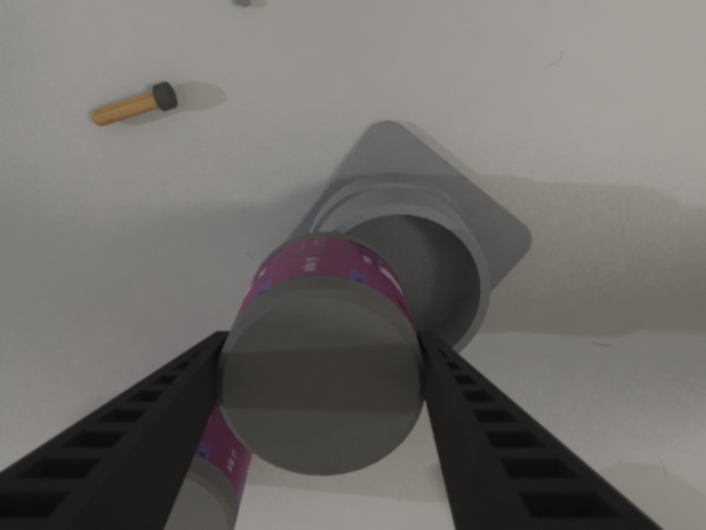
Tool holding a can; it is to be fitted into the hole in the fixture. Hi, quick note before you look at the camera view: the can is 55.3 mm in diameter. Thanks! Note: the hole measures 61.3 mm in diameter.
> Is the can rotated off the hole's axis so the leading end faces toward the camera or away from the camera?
away

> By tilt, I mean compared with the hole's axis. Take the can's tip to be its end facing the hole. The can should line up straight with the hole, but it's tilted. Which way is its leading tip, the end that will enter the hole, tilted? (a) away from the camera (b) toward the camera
a

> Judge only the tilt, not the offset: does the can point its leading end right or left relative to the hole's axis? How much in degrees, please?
left, 1°

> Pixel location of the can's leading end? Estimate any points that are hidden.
(326, 305)

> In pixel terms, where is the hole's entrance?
(397, 295)

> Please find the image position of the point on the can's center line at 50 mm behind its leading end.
(322, 372)

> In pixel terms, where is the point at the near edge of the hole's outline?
(395, 214)

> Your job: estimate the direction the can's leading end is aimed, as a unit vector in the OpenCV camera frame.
[-0.01, -0.30, 0.95]

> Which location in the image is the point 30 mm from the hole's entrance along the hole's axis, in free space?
(404, 331)

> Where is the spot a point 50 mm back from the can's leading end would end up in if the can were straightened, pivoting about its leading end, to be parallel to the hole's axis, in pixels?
(319, 379)

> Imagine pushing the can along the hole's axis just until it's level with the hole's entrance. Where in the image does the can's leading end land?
(327, 296)
